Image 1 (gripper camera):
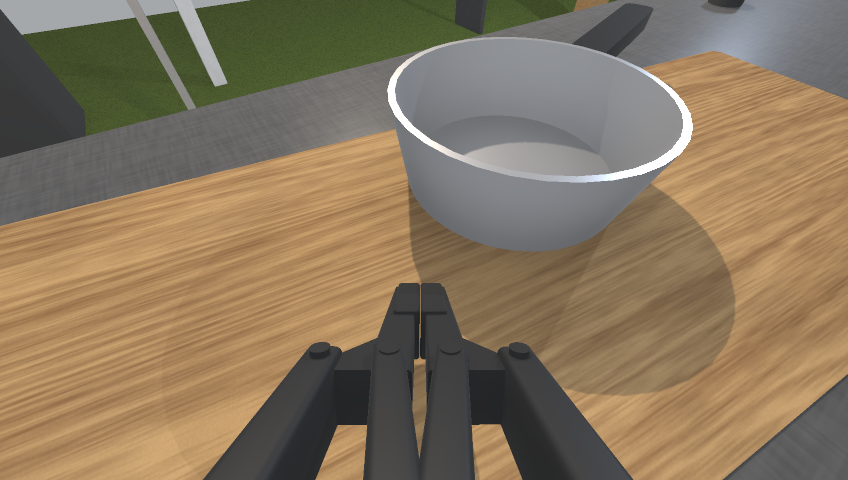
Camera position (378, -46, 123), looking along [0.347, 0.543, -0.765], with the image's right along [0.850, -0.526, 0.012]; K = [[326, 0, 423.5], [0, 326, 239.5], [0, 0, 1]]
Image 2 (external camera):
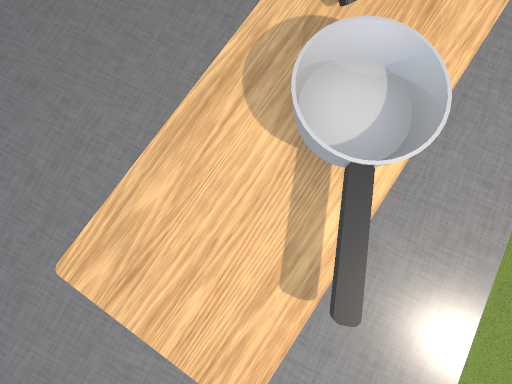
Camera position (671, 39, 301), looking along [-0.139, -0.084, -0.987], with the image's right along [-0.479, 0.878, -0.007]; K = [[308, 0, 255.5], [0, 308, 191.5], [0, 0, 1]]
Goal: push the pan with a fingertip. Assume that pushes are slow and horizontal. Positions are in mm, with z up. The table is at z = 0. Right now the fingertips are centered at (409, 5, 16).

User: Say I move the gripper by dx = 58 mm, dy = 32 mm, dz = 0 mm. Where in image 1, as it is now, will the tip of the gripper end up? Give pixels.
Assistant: (488, 196)

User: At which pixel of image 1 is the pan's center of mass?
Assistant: (524, 137)

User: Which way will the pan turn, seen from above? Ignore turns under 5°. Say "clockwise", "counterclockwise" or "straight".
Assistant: straight
